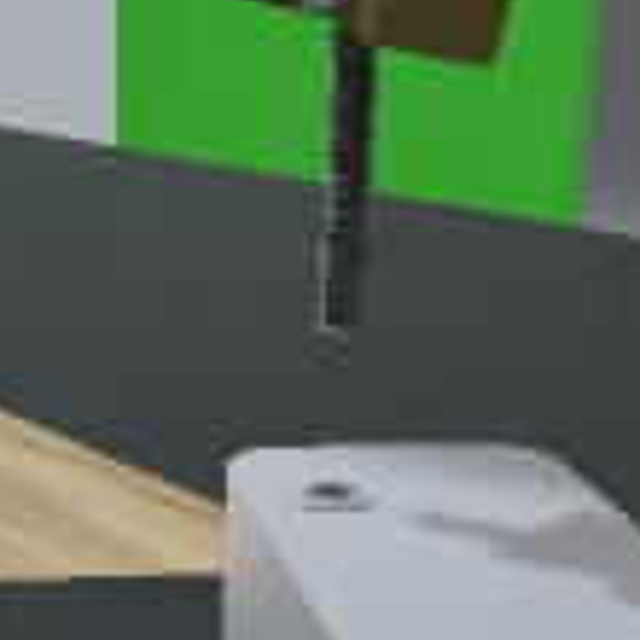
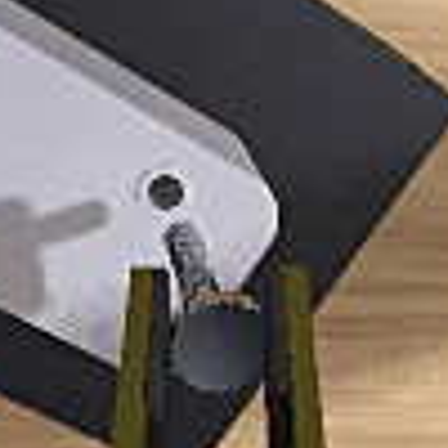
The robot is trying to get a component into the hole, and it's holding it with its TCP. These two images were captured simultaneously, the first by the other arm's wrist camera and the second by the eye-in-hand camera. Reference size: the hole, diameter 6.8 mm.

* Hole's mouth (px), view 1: (332, 491)
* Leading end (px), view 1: (342, 329)
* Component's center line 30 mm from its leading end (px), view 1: (355, 65)
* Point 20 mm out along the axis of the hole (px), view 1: (340, 330)
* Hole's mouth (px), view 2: (165, 193)
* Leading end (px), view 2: (180, 236)
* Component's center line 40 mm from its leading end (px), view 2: (220, 347)
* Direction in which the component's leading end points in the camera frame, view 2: [-0.17, -0.43, 0.89]
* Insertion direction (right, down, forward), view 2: [-0.17, -0.43, 0.89]
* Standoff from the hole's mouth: 20.2 mm
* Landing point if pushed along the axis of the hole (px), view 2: (165, 194)
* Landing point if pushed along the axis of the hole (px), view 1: (334, 491)

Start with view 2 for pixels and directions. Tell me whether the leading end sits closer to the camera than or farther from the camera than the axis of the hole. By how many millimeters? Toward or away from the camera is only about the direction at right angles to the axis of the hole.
Farther, 0.3 mm
